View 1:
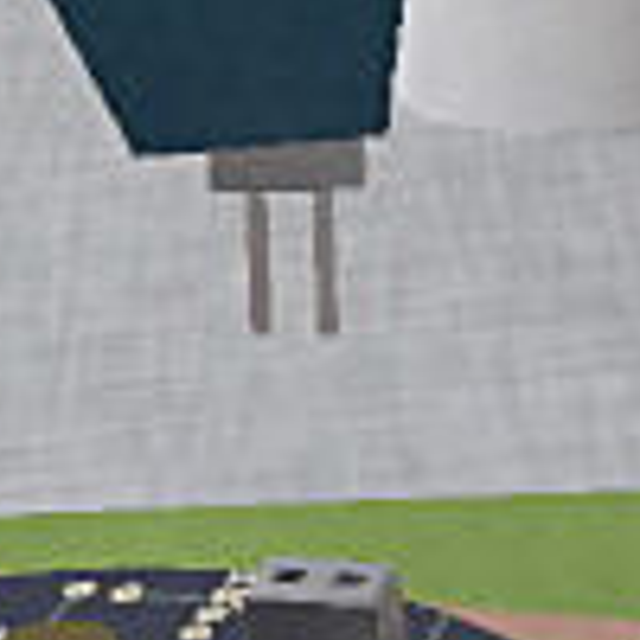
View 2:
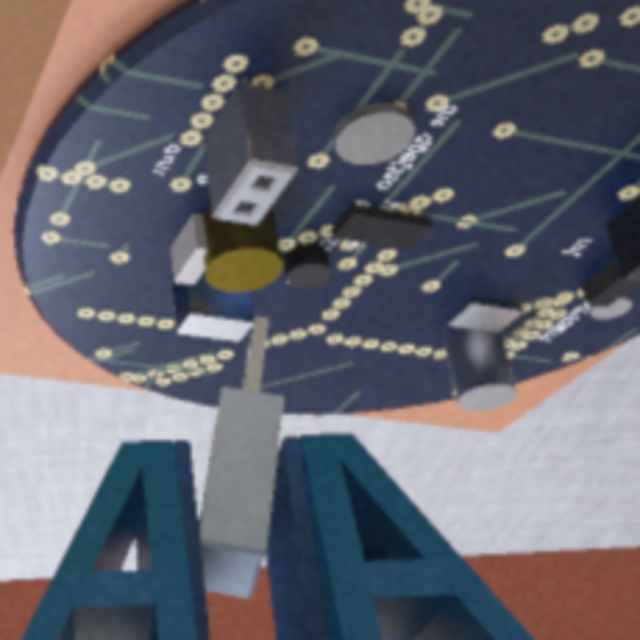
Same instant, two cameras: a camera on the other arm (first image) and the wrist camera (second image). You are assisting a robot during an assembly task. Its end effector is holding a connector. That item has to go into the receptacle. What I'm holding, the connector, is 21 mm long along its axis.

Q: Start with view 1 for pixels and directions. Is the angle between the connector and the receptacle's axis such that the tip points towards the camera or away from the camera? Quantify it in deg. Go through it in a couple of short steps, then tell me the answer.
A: If it were straight, the connector would be seen about 67° from end-on
It's seen about 80° from end-on
Its rear end leans 80 - 67 = 13° away from the camera, so its tip points towards the camera
So: 13° towards

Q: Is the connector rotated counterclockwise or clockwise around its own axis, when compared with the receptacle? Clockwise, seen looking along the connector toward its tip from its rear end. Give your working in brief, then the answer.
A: Across its tip, its midline runs from [252, 335] to [338, 333]
Matched to the receptacle, that would run from [255, 333] to [335, 336]
So it's rolled about 18° counterclockwise
So: Counterclockwise

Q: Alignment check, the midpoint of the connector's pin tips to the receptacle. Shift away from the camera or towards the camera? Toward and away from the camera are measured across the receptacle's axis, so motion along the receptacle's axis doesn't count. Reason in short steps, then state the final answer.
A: View 1: tip at [295, 334], receptacle at [319, 575]
View 2: tip at [258, 334], receptacle at [254, 196]
Let g be the gap along the axis, d the offset away from view 1's camera, and s the offset to the right in view 1
s ≈ 0.4 mm
In view 1 it looks 12.8 mm out along the axis: 0.89 g + 0.46 d = 12.8
In view 2 it looks -1.2 mm across the axis (right is positive): -0.99 d + 0.11 s = -1.2
Solving: g = 13.7 mm, d = 1.3 mm
So: Towards
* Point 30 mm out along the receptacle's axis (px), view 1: [248, 47]
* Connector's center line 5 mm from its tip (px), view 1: [291, 240]
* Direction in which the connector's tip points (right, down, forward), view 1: [0.02, 0.96, 0.27]
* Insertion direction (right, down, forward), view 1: [0.09, 0.87, 0.49]
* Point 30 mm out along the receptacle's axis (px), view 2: [302, 526]
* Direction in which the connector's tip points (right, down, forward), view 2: [0.22, -0.83, 0.52]
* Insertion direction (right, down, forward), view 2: [-0.02, -0.88, 0.48]
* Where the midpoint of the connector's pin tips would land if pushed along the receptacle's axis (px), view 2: [239, 195]
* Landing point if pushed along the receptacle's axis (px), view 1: [325, 563]

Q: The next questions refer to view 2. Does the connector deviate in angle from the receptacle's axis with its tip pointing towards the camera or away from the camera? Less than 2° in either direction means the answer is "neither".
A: Away

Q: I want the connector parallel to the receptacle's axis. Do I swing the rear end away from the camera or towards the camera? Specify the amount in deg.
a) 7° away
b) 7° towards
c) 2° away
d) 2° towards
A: a
